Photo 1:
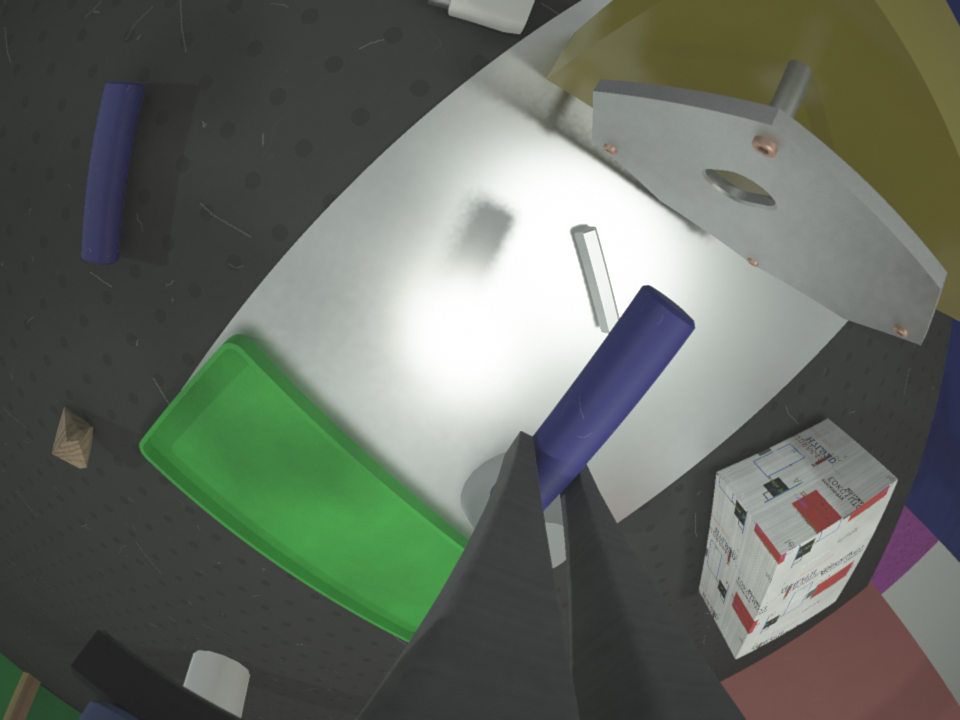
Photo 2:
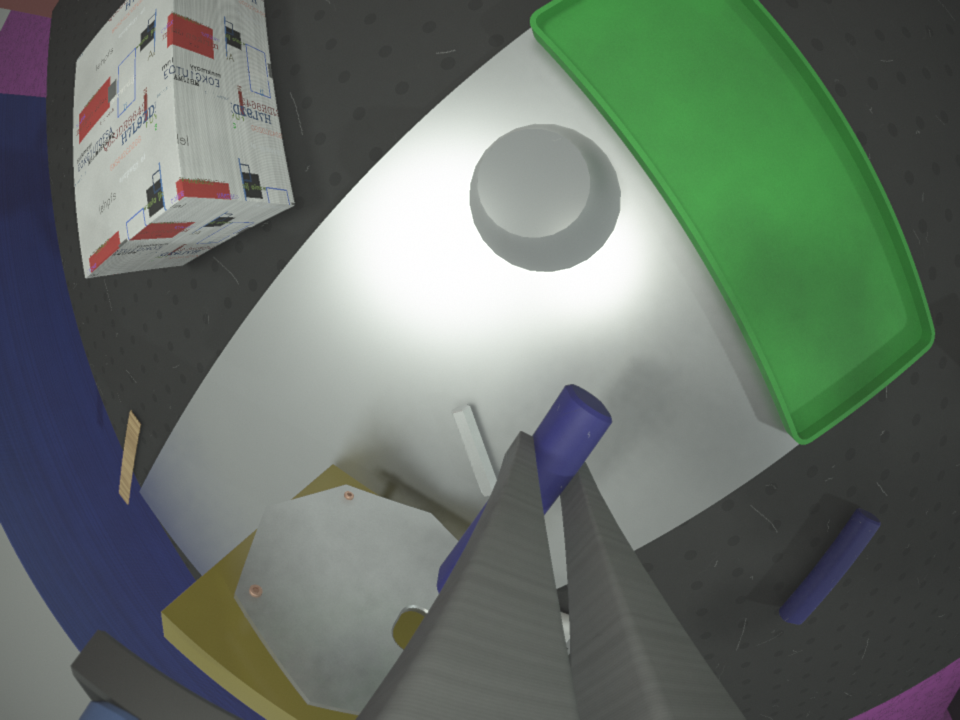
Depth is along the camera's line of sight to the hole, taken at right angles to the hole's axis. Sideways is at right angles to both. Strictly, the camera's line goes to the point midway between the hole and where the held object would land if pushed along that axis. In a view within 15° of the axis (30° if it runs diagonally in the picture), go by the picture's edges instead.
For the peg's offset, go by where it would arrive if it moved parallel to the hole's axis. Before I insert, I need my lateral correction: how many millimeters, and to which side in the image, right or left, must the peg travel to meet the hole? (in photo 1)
1 mm, right

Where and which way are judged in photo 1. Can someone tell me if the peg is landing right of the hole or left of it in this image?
It's landing left of it.

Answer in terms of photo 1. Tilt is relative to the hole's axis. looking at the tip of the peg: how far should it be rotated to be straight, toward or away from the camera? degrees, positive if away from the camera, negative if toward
+4.4°

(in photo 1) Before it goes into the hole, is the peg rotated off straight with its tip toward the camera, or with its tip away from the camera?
It's rotated with its tip toward the camera.

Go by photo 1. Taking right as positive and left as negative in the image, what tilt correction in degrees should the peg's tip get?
-3.5°
